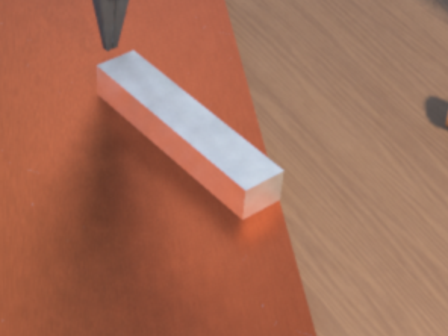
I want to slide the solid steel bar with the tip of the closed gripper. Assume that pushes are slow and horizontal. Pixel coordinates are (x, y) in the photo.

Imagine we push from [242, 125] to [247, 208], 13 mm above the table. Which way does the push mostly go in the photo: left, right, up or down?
down

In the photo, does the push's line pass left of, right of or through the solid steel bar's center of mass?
Right of it

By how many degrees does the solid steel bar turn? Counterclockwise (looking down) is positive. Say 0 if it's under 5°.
-18
